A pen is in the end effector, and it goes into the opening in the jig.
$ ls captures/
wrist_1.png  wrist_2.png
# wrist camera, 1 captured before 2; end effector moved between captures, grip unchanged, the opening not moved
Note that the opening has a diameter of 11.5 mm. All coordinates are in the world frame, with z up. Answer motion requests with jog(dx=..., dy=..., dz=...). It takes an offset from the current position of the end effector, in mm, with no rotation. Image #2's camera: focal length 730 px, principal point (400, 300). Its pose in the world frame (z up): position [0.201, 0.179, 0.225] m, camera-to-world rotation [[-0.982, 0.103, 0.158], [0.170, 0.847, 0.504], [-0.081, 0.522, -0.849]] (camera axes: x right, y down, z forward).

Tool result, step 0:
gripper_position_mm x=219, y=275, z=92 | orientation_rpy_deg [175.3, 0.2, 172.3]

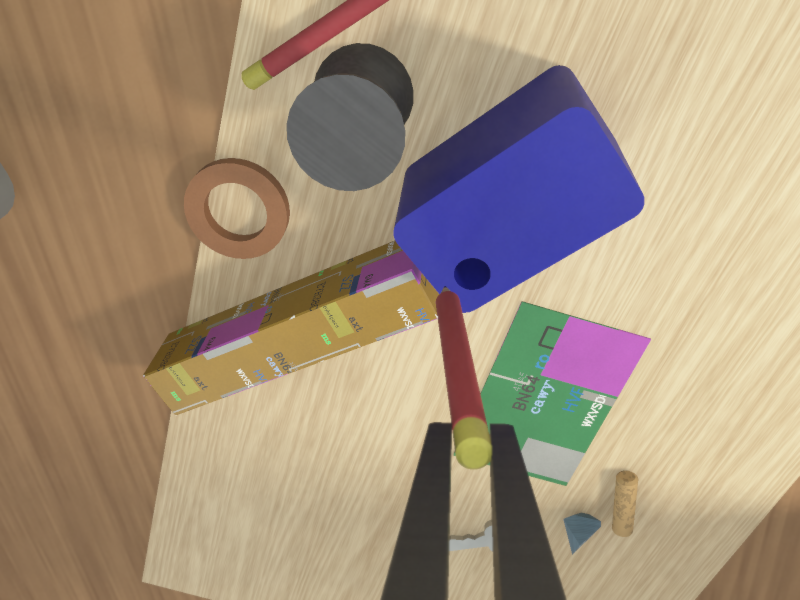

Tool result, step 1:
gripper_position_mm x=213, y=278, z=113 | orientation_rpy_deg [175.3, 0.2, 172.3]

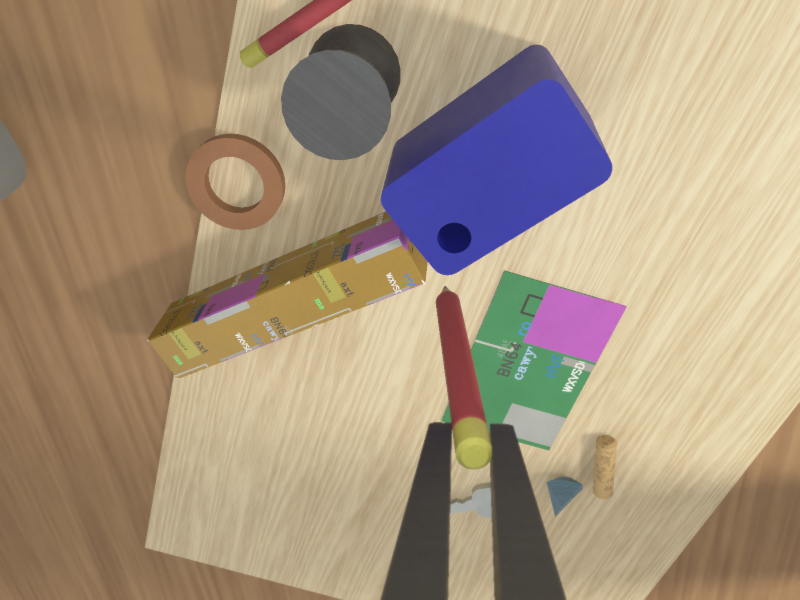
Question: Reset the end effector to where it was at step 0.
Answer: jog(dx=6, dy=-3, dz=-21)

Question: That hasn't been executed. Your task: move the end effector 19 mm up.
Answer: jog(dx=0, dy=0, dz=19)
